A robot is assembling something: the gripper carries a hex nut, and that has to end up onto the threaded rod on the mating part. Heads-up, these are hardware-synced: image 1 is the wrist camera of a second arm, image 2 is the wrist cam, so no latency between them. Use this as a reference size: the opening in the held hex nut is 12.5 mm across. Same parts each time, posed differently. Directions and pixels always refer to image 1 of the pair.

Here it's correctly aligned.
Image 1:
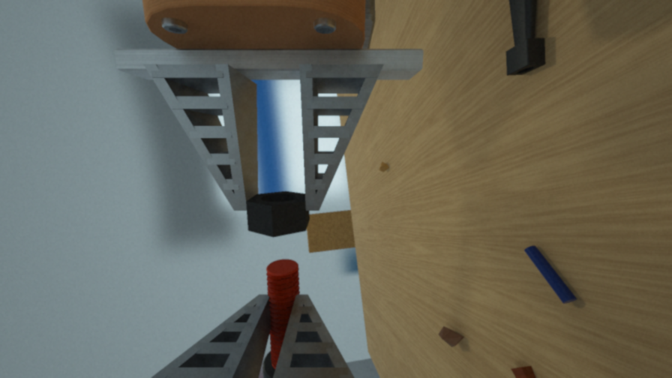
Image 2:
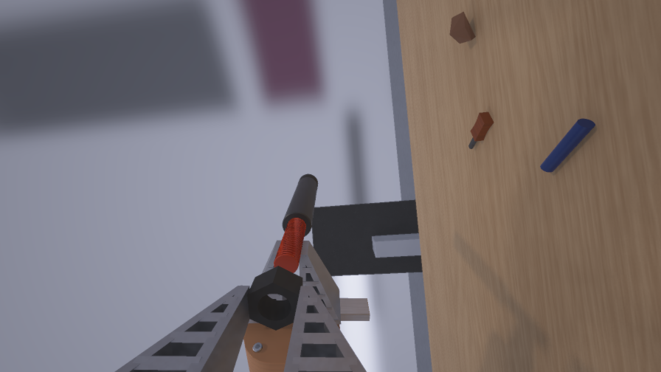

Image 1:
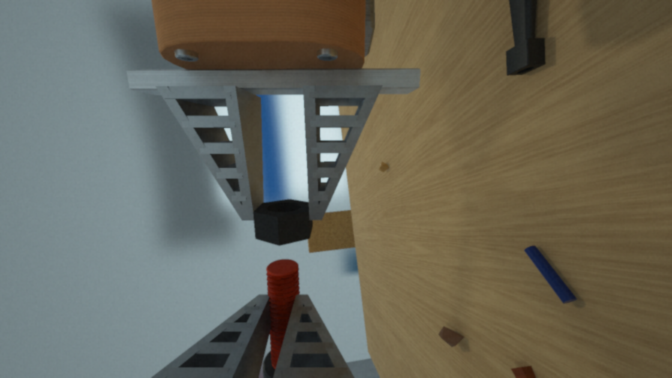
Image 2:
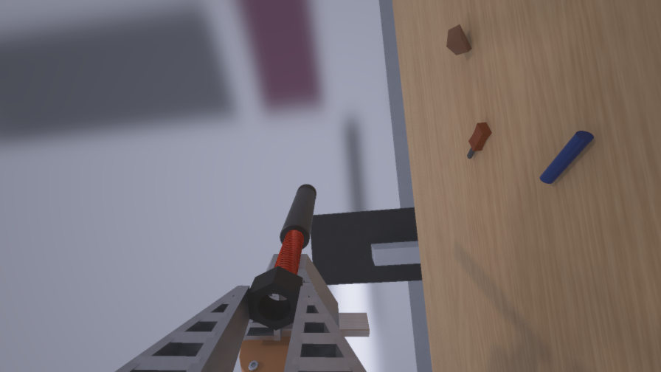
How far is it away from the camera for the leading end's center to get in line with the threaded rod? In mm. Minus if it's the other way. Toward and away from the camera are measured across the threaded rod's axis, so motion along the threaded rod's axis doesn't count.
-4.3
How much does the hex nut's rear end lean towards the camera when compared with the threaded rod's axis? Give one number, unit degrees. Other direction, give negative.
2
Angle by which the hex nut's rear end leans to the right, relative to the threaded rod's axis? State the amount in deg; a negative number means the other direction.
-1
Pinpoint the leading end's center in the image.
(285, 233)
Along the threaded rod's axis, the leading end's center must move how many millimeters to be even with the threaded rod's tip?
10.9 mm

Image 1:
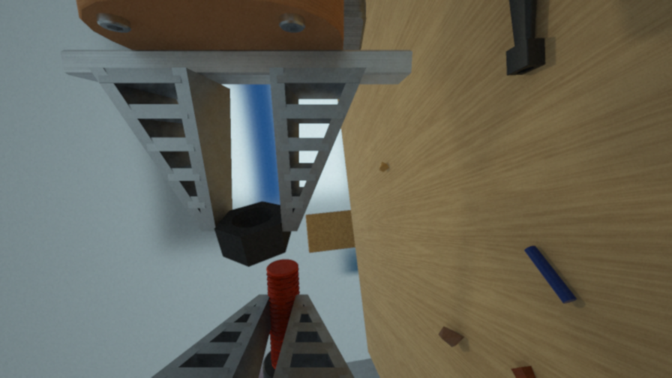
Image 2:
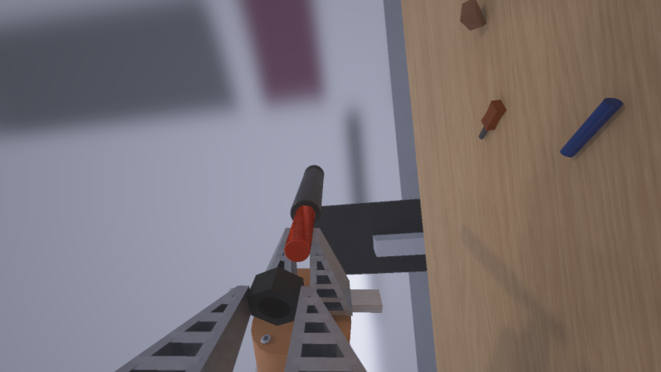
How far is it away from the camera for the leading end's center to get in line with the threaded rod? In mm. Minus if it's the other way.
6.5
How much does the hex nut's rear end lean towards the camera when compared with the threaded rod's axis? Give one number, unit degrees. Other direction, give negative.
10
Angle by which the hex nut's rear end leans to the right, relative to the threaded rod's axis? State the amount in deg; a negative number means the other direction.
-7
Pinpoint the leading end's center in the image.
(259, 244)
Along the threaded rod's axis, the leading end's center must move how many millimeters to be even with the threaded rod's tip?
12.0 mm
